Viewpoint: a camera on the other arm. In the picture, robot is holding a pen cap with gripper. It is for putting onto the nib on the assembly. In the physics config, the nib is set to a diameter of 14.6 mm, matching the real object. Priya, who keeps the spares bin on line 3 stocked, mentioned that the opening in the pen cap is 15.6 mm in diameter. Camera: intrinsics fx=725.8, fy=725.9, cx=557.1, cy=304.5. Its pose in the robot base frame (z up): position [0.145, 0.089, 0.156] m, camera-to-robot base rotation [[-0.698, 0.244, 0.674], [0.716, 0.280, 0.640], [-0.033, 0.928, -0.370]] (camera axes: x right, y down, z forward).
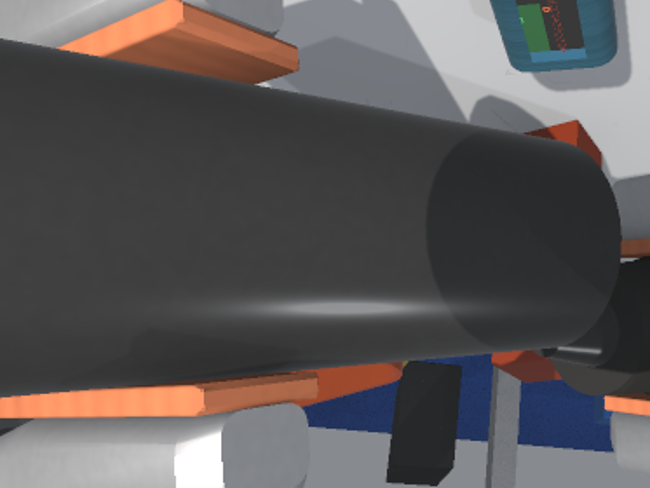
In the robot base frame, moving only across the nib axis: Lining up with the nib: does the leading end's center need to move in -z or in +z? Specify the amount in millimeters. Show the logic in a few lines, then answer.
Move down in the image ≈ 8.2 mm, along [0.25, 0.30, 0.92]
Move away from the camera ≈ 1.0 mm, along [0.97, -0.08, -0.24]
z: 8.2 × 0.92 + 1.0 × -0.24 = 7.3 mm
=> +z, 7.3 mm
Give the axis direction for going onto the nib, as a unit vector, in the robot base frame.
[0.00, 0.95, -0.31]
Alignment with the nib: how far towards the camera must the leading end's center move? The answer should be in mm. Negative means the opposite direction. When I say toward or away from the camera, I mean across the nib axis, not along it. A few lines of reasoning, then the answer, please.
Leading end at [546, 245], nib at [543, 333]
Gap along the axis ≈ 0.6 mm
Pushed straight on, it lands at [550, 245]
Its miss has a component of 7.7 px towards the camera
Scale that way ≈ 7.66 px/mm
Offset = 7.7 / 7.66 = 1.0 mm
=> -1.0
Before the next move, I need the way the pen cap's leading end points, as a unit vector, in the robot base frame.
[-0.04, 0.95, -0.30]
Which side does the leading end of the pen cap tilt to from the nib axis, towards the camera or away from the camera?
Towards
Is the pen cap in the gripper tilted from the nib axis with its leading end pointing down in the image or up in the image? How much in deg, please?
0 deg
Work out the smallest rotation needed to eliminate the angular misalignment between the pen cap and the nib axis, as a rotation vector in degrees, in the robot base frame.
[-1, -1, -2]
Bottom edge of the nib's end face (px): [544, 357]
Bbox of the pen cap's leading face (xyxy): [482, 140, 623, 347]
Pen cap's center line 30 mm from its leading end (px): [199, 230]
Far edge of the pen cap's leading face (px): [482, 250]
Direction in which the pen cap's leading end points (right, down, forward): [0.72, -0.02, 0.69]
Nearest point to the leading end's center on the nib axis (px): [539, 334]
